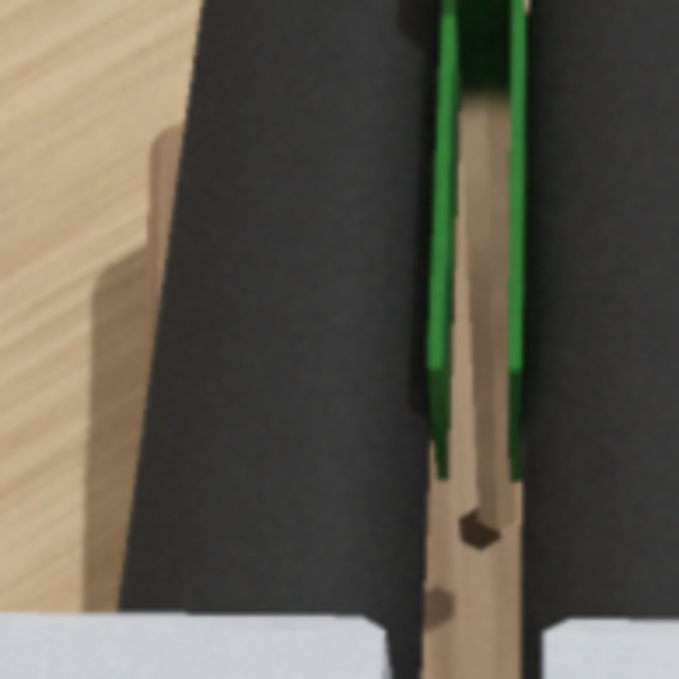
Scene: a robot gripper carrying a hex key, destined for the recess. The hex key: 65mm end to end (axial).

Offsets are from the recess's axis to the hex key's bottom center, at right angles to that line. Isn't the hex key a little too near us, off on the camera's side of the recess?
Yes

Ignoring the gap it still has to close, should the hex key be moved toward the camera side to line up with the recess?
No

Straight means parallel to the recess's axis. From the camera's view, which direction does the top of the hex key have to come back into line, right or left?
Left

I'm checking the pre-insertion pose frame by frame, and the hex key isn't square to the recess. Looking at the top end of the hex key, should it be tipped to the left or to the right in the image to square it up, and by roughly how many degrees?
To the left, about 3°

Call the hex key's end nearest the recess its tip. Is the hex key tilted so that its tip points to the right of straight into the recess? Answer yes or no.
no

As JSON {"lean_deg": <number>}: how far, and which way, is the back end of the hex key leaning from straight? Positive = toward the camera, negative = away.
{"lean_deg": -7}

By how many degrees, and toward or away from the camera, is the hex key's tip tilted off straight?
7 degrees, toward the camera.

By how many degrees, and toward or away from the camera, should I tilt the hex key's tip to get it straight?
7 degrees, away from the camera.

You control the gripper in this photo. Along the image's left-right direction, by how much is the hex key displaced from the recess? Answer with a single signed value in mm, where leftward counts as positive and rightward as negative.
-2 mm
